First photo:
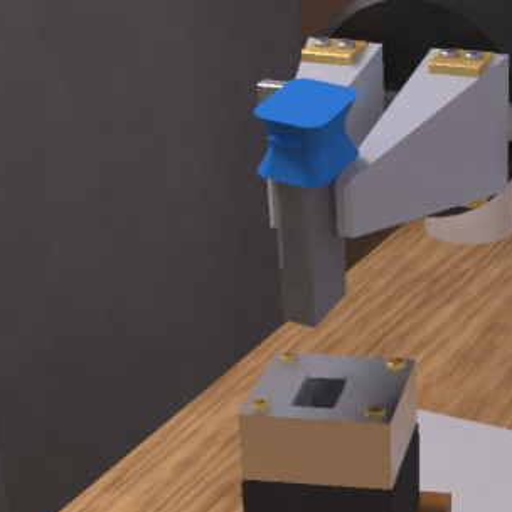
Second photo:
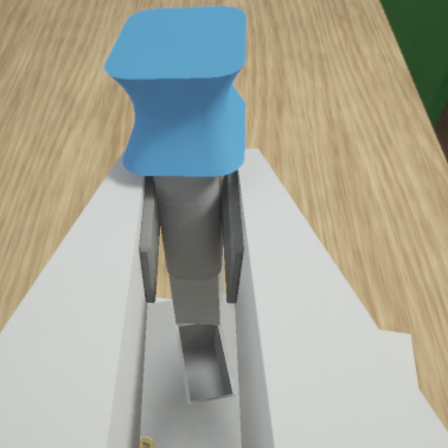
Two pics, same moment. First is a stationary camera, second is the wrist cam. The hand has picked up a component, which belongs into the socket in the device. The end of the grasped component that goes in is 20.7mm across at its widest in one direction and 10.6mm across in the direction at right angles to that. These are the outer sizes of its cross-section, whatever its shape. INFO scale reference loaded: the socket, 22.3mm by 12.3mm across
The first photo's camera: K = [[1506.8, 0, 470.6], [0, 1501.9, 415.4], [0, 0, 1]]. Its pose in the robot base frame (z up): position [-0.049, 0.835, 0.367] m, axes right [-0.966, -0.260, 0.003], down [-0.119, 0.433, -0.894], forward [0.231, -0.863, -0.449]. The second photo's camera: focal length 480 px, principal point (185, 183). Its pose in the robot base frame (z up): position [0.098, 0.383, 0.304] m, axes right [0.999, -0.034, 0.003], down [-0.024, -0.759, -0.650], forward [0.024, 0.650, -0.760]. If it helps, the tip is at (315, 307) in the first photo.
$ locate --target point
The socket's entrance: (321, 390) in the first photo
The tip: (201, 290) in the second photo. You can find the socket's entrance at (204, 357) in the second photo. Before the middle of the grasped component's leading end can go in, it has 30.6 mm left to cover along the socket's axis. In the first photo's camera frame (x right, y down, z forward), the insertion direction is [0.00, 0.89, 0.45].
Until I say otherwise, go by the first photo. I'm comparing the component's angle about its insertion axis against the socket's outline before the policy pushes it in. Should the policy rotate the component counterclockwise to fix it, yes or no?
Yes.
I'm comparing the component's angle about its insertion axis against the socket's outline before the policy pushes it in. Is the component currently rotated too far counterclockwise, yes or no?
No.
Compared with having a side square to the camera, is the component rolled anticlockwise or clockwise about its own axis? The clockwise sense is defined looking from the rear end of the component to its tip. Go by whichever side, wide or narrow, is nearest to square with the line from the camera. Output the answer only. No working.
Clockwise
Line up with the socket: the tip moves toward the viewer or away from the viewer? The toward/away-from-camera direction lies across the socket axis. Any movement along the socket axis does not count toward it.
Away
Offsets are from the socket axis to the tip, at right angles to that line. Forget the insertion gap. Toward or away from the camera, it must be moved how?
Away from the camera
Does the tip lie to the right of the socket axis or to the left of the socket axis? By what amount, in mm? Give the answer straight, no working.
Left, 1 mm
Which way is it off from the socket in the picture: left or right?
Left
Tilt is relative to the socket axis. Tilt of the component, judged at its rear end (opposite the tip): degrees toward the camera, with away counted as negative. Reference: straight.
10.4°
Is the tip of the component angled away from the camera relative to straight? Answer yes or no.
yes
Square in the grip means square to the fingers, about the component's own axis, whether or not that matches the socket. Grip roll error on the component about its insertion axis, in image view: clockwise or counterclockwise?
clockwise
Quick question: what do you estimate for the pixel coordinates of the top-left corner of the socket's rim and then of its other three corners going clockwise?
(310, 374), (347, 376), (332, 407), (293, 404)
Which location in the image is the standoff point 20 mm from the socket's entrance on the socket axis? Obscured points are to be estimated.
(318, 332)
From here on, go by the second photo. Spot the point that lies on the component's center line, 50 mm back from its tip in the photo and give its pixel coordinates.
(187, 125)
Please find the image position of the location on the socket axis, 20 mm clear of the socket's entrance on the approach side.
(207, 329)
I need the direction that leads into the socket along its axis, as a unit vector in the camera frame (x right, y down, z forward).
[0.00, 0.65, 0.76]
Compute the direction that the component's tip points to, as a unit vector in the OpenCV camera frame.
[0.07, 0.76, 0.64]
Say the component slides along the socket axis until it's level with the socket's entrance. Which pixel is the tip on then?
(198, 339)
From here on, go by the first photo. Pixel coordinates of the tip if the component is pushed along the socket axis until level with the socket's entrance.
(319, 398)
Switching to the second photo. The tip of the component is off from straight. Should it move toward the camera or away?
away
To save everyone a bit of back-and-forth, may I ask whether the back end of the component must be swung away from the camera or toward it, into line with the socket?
Toward
